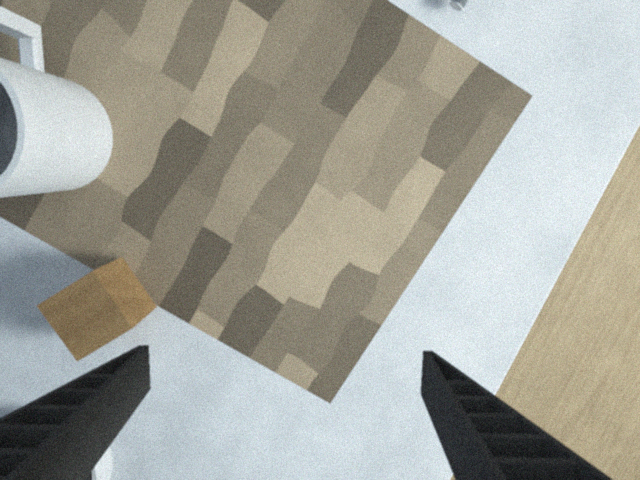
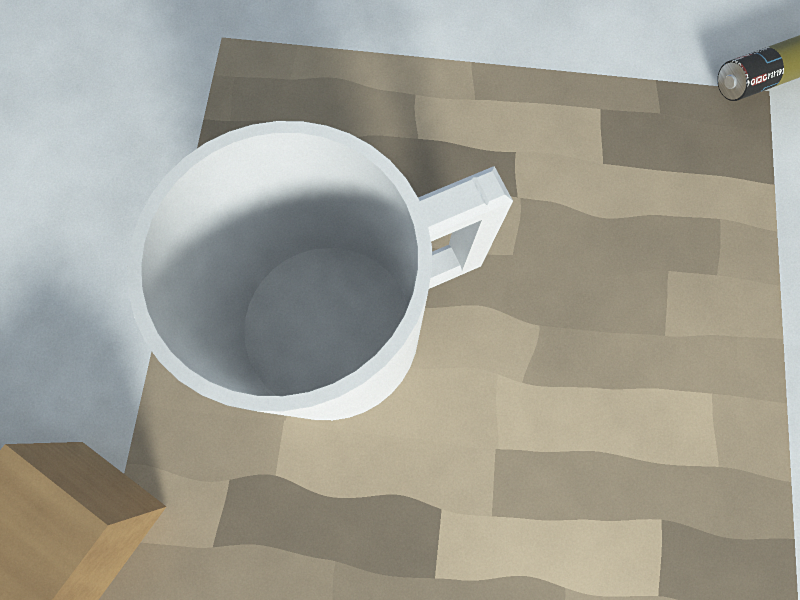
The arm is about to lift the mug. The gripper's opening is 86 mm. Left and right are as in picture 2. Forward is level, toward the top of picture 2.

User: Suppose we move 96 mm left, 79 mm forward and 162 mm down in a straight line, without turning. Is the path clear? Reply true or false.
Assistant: false
